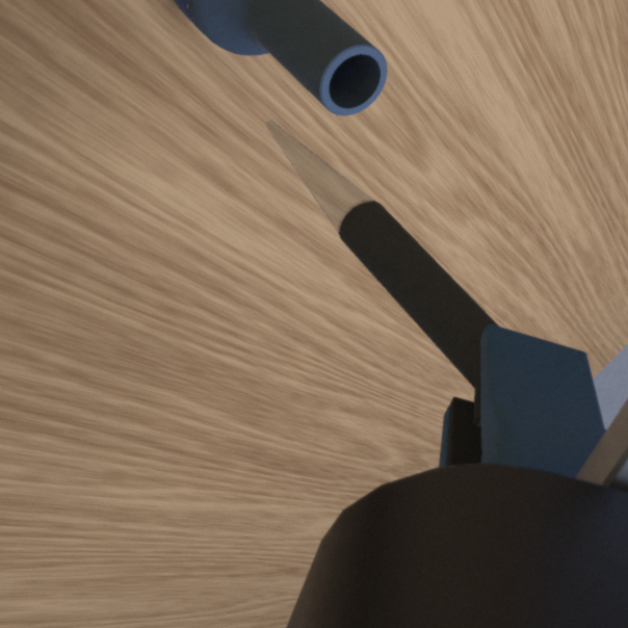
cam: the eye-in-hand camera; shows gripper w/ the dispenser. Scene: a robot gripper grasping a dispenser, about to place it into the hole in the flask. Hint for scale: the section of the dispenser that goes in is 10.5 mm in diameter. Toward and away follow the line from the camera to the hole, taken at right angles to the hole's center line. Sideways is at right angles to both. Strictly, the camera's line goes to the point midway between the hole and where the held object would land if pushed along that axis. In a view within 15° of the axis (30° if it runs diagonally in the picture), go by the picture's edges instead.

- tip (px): [269, 124]
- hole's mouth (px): [355, 82]
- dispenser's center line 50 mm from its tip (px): [395, 258]
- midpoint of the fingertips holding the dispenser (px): [513, 386]
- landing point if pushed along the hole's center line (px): [252, 105]
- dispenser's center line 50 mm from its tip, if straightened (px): [392, 255]

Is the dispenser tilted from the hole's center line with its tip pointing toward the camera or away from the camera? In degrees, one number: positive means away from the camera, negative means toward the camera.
-2

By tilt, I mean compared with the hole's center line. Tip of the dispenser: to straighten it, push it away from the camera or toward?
Away

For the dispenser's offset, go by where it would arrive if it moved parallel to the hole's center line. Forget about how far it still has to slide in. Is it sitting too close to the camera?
Yes

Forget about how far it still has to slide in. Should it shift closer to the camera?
No
